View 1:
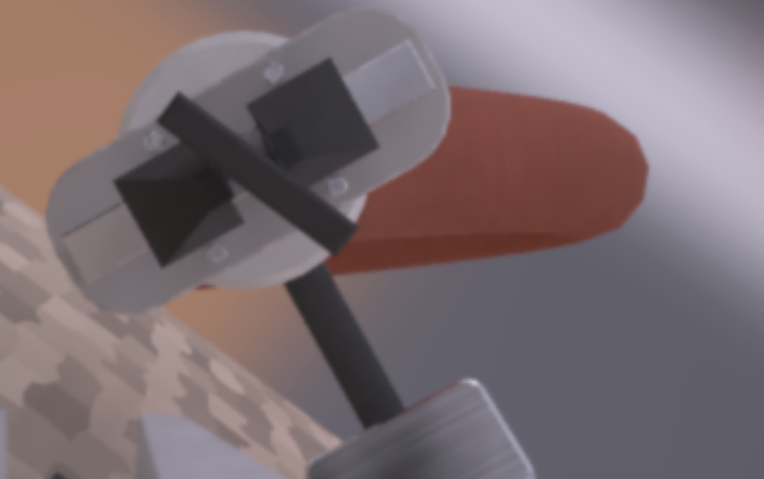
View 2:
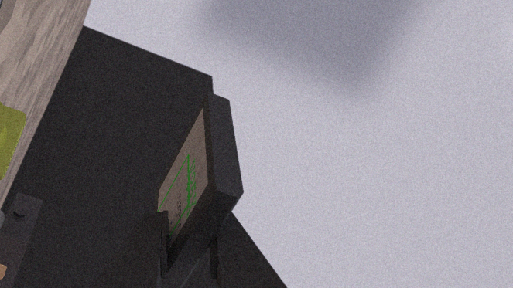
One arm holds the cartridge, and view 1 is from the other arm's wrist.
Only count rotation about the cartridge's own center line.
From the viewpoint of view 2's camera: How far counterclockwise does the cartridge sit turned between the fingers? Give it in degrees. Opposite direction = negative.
-24
